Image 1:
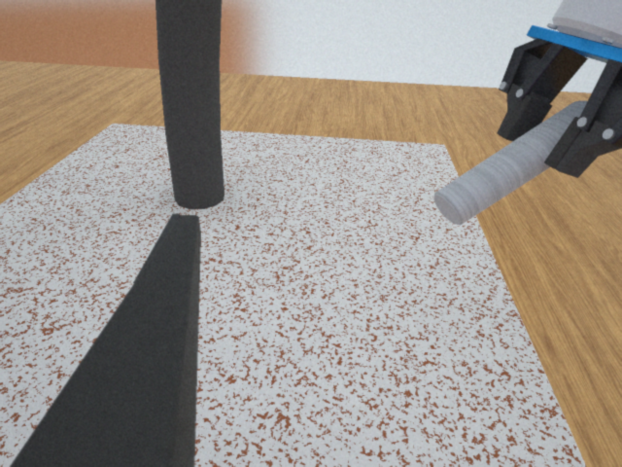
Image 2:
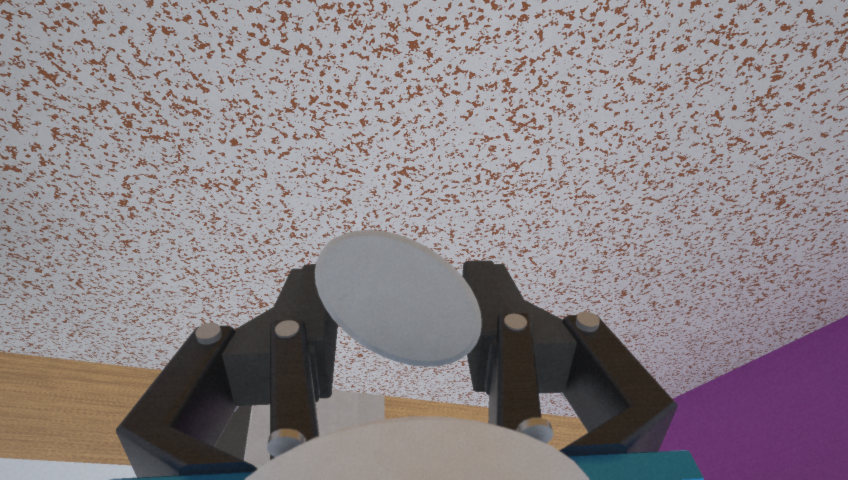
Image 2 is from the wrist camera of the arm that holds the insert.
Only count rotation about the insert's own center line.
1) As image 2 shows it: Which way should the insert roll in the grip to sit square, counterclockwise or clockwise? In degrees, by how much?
Counterclockwise, 32°
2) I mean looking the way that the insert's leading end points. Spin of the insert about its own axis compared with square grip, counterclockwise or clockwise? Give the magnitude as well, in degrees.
Clockwise, 32°
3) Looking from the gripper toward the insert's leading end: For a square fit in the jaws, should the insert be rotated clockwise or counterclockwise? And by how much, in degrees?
Counterclockwise, 32°
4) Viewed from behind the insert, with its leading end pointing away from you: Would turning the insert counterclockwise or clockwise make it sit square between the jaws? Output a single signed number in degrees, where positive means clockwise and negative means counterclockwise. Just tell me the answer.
-32
